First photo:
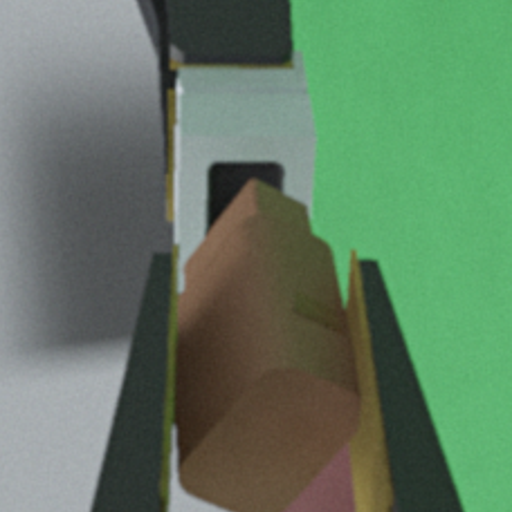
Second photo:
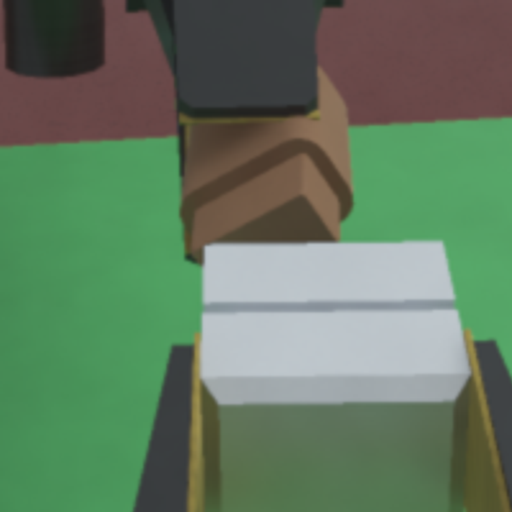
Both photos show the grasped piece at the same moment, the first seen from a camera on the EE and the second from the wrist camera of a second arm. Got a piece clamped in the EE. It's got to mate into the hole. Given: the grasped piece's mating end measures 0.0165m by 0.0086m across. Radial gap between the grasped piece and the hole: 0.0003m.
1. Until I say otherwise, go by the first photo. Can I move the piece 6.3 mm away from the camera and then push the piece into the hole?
No. Swing the piece's tail end 2° left and 2° toward the camera, pivoting on its tip. Turn it 31° counterclockwise, as seen from its tail end. Then make that move, and push it straight in.
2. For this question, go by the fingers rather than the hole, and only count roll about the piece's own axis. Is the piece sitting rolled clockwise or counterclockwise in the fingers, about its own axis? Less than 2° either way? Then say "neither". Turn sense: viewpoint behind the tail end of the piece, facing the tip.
clockwise
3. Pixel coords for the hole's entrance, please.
(243, 216)
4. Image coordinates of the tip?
(244, 233)
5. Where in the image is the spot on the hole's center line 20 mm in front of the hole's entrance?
(251, 319)
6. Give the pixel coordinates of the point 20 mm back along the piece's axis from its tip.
(259, 352)
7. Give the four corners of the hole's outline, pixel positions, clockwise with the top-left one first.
(211, 164), (280, 165), (274, 267), (208, 266)
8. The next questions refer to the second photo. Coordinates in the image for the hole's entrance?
(323, 312)
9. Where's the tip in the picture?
(265, 248)
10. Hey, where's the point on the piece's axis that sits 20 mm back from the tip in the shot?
(267, 165)
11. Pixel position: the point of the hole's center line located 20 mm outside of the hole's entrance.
(314, 213)
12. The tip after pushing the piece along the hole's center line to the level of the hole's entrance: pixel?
(266, 307)
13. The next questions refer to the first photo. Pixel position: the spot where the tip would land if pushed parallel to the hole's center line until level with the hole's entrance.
(240, 178)
